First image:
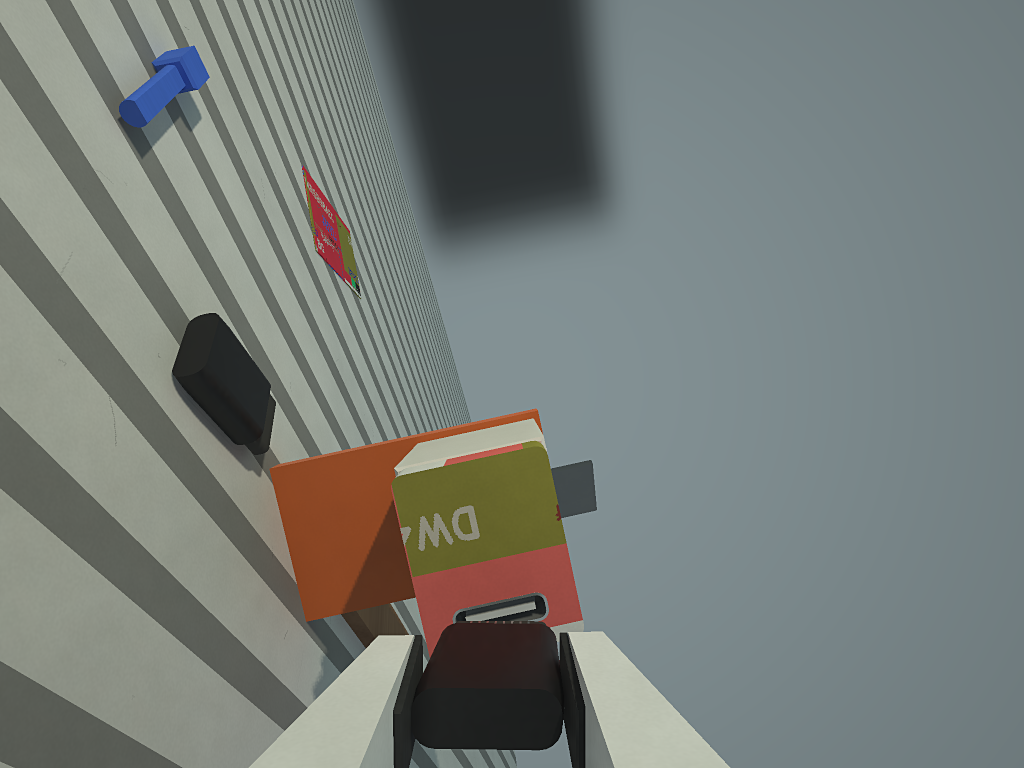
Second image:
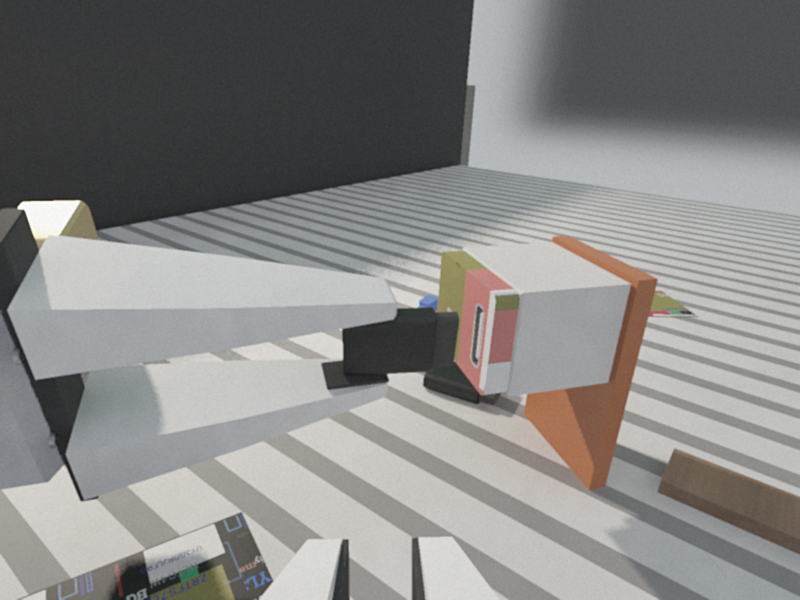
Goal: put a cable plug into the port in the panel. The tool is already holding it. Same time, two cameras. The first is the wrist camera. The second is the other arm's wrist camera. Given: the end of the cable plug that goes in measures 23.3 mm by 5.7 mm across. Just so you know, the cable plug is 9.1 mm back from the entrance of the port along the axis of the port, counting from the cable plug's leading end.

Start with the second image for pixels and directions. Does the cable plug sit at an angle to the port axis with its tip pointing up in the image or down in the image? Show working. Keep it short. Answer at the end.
Tip at (454, 339)
30 mm back along its center line: (373, 342)
If it were straight, that would be at (376, 347)
The difference has a component of 4.7 px up in the image
At about 2.8 px/mm, that's 4.7 / 2.8 = 1.7 mm
Its rear end leans asin(1.7 / 30) = 3° that way, so its tip points down in the image
Final answer: down

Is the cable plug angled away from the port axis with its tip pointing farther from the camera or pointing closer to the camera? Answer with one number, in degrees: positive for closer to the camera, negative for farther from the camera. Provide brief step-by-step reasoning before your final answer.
If it were straight, the cable plug would be seen about 68° from end-on
It's seen about 77° from end-on
Its rear end leans 77 - 68 = 9° farther from the camera, so its tip points closer to the camera
Final answer: 9

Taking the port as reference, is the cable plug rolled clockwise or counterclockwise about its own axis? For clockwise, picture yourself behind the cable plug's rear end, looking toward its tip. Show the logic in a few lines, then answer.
Across its tip, its midline runs from (451, 362) to (458, 313)
Matched to the port, that would run from (453, 366) to (456, 310)
So it's rolled about 12° clockwise
Final answer: clockwise
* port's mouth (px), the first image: (500, 614)
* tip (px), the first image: (500, 632)
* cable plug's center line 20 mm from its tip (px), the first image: (494, 666)
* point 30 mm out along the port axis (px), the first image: (501, 683)
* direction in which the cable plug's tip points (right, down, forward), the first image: [0.03, 0.11, 0.99]
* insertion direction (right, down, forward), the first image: [-0.02, -0.05, 1.00]
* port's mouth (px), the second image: (477, 336)
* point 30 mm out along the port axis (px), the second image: (400, 344)
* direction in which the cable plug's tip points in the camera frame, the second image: [0.99, -0.04, 0.12]
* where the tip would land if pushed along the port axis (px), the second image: (477, 336)
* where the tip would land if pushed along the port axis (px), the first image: (500, 615)

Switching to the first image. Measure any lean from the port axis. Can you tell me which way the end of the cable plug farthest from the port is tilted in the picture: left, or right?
Left

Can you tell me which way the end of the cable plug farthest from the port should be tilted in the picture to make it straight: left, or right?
Right

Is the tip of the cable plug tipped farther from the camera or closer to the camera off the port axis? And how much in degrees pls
9° farther
